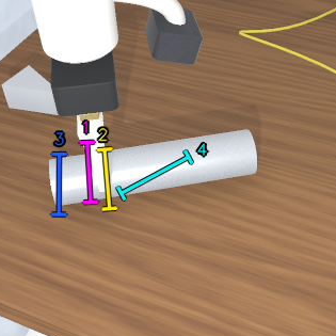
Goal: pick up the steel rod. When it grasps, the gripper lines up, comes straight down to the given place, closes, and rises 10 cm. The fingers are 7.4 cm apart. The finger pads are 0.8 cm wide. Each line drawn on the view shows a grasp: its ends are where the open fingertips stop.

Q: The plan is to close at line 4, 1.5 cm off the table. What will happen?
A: A finger hits the steel rod on the way in.
